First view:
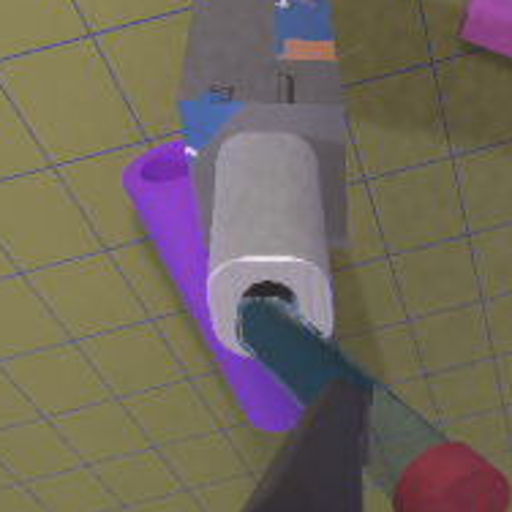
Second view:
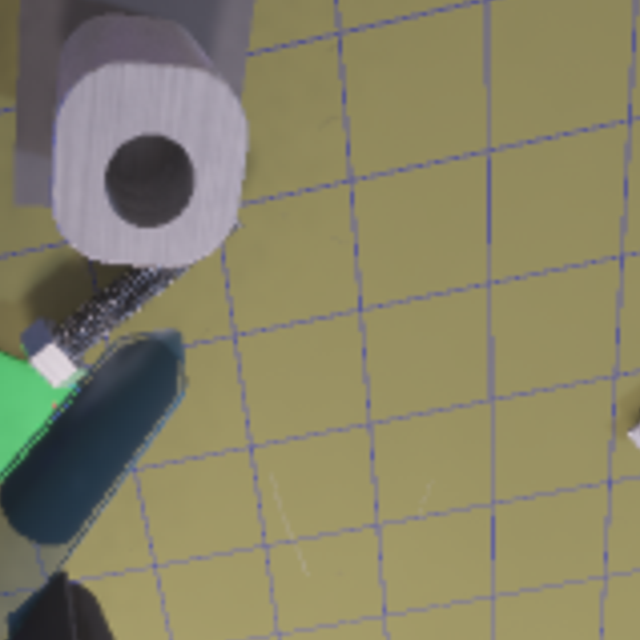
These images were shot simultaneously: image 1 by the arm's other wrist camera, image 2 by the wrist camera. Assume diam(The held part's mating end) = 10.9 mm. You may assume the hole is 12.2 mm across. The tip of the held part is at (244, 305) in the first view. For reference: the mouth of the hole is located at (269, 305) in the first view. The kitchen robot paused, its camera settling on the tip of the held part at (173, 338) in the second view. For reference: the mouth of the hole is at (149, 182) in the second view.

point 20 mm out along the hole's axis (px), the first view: (270, 366)
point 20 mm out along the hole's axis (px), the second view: (159, 221)
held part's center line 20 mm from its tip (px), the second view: (109, 419)
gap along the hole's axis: 20.0 mm
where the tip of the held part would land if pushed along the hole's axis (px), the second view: (162, 288)
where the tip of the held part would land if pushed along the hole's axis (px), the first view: (245, 245)

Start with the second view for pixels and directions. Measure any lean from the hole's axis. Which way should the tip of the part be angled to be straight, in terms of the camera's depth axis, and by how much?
Away from the camera, 2°

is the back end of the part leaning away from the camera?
yes

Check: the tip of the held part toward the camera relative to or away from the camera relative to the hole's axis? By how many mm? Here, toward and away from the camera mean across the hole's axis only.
14.4 mm away

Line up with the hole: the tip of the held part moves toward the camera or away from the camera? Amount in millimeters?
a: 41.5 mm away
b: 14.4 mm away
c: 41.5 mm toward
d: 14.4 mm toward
d

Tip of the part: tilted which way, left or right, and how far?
27° to the right

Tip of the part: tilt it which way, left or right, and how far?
27° to the left

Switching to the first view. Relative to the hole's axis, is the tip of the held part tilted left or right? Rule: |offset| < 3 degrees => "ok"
left

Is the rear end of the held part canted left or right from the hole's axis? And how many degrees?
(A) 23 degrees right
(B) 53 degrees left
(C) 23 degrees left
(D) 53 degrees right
A

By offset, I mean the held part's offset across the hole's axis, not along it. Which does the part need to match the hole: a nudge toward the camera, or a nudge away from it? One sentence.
It needs a nudge away from the camera.

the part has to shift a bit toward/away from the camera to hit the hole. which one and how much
away, 13.7 mm
